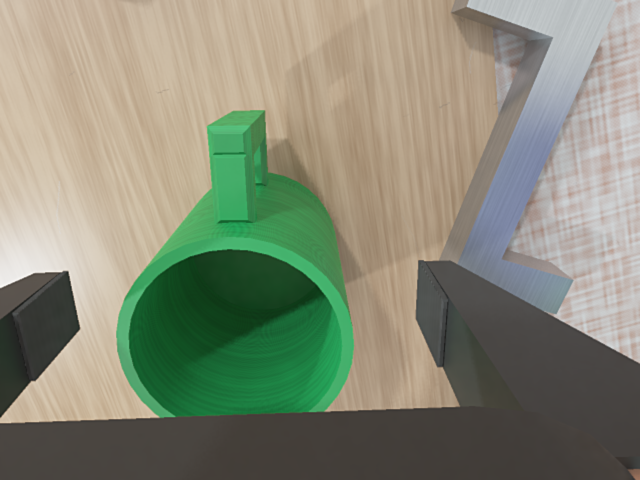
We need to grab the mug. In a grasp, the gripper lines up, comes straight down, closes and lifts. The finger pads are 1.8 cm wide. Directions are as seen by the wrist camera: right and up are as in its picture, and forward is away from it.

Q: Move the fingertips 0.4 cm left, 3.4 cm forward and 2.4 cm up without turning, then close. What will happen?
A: It's held firmly, and lifts cleanly.

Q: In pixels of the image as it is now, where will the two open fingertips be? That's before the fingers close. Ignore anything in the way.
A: (114, 216) and (386, 209)

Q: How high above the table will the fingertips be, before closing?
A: 4.8 cm
